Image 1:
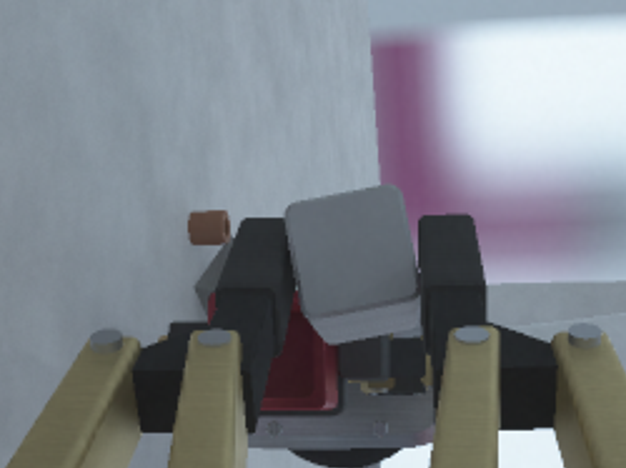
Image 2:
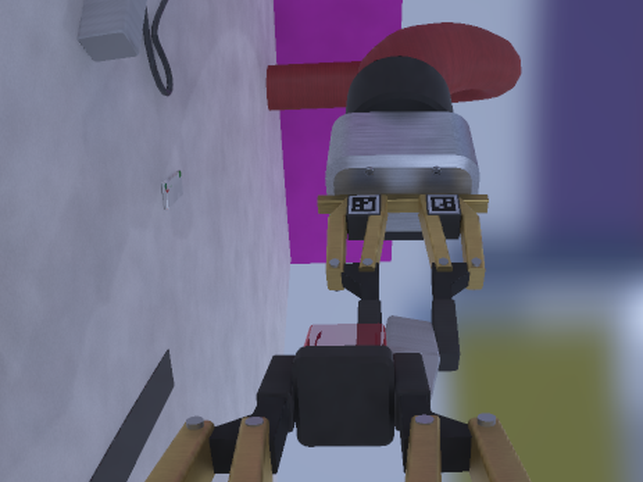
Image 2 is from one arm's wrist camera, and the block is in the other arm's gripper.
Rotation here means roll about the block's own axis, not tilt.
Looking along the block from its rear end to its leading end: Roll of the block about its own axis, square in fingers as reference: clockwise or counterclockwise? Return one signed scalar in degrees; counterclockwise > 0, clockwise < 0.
10
